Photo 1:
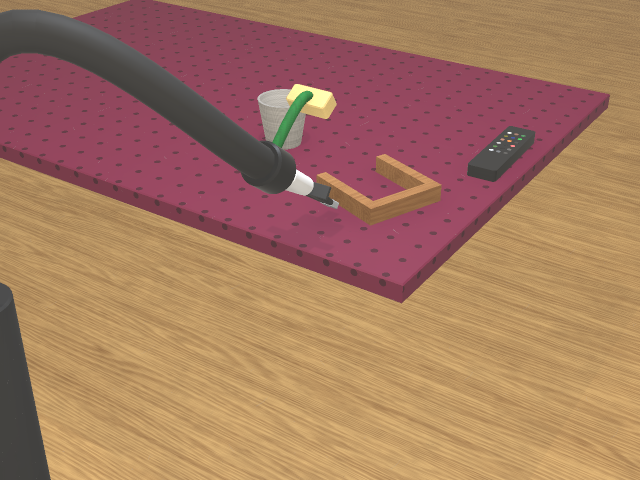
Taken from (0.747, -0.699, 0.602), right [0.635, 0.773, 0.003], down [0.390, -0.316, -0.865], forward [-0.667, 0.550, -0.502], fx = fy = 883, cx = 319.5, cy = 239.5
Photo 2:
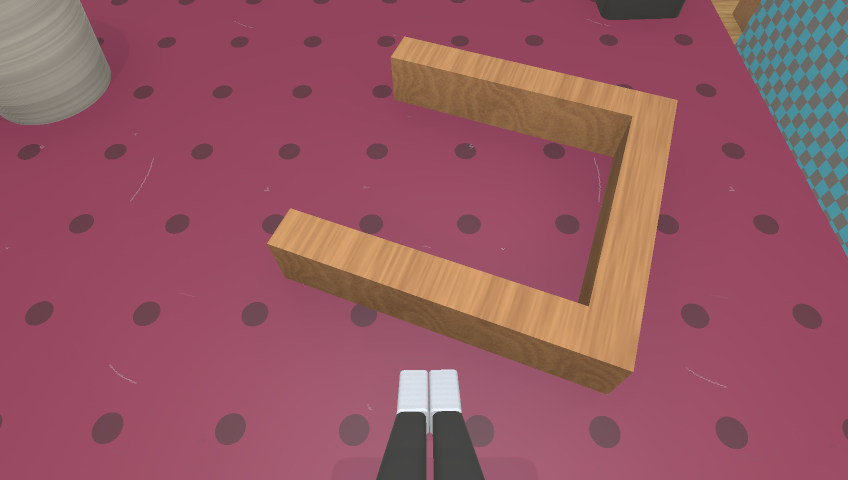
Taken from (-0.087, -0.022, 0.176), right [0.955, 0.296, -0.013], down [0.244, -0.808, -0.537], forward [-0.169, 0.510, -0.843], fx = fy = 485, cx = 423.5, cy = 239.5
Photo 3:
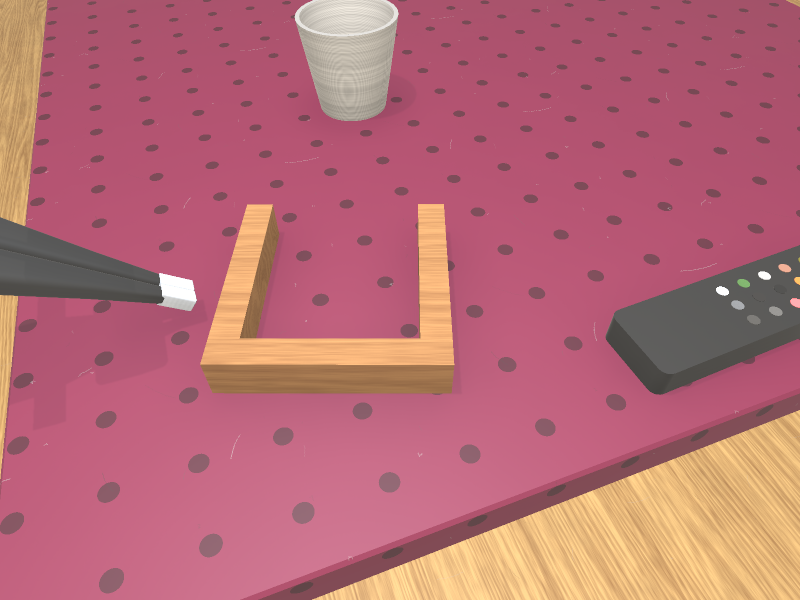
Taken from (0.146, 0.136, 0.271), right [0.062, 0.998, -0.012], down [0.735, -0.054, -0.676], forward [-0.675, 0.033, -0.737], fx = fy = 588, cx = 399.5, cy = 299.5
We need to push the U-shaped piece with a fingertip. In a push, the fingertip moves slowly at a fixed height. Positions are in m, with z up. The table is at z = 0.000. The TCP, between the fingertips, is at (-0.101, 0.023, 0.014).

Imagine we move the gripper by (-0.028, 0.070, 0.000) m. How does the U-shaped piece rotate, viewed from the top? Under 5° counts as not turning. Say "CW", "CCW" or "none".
CW

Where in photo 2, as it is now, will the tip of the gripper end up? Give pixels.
(413, 201)

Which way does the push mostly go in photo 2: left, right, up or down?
up

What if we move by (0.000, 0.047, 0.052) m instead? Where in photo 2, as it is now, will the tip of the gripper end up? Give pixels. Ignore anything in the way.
(473, 175)

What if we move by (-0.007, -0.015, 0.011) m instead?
(392, 412)
